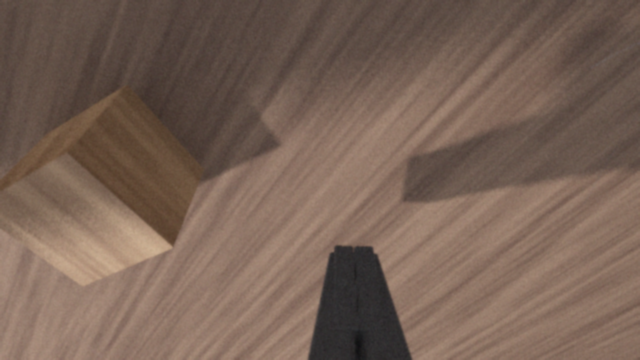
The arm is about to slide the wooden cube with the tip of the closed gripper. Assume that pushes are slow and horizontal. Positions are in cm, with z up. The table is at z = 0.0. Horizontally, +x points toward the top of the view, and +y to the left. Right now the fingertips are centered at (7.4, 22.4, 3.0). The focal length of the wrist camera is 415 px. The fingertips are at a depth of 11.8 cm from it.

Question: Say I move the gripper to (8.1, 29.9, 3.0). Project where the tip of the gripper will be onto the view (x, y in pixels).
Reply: (83, 248)

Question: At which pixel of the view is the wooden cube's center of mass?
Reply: (104, 186)

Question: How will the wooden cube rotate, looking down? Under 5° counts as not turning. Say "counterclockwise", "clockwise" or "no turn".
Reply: clockwise

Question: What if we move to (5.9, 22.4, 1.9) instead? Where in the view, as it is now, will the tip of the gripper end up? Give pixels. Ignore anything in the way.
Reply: (347, 272)

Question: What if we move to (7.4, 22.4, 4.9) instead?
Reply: (354, 325)

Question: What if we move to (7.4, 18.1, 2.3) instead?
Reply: (495, 251)

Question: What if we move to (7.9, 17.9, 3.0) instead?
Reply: (514, 257)

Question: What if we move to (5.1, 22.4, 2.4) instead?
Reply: (347, 299)
